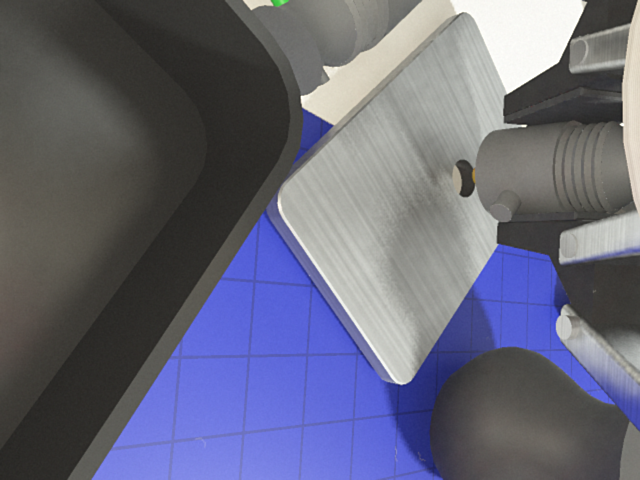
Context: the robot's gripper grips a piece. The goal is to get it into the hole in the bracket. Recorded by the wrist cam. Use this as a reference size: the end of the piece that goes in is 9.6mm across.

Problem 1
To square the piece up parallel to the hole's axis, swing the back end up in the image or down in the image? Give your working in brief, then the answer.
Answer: Leading end at (477, 175)
30 mm back along its center line: (595, 168)
If it were straight, that would be at (593, 157)
The difference has a component of 11.3 px down in the image
At about 4.49 px/mm, that's 11.3 / 4.49 = 2.5 mm
Its back end leans asin(2.5 / 30) = 5° that way, so its leading end points up in the image
Answer: up

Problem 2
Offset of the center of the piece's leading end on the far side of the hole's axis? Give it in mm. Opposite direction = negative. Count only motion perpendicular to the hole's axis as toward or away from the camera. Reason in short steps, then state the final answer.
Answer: Leading end at (477, 175), hole at (464, 178)
Gap along the axis ≈ 3.1 mm
Pushed straight in, it lands at (468, 176)
Its miss has a component of 3.9 px away from the camera
Scale that way ≈ 2.22 px/mm
Offset = 3.9 / 2.22 = 1.8 mm
Answer: 1.8

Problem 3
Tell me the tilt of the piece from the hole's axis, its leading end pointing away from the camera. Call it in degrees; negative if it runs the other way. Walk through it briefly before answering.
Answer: If it were straight, the piece would be seen about 56° from end-on
It's seen about 57° from end-on
Its back end leans 57 - 56 = 1° away from the camera, so its leading end points towards the camera
Answer: -1
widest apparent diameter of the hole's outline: 38 px
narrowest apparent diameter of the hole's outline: 23 px
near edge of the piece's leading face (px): (472, 176)
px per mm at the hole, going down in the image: 3.8
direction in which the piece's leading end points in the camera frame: [-0.66, -0.04, 0.75]
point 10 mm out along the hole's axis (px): (497, 173)
